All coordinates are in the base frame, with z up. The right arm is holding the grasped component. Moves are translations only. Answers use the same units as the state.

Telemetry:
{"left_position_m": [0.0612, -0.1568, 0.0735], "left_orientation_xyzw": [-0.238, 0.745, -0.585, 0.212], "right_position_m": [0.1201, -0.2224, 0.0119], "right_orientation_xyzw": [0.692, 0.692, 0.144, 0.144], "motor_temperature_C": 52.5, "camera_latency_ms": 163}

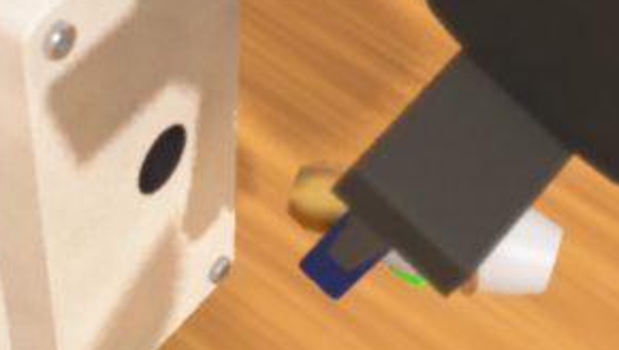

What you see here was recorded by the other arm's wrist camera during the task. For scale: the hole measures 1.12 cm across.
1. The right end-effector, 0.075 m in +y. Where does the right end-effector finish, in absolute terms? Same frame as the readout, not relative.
[0.1201, -0.1474, 0.0119]
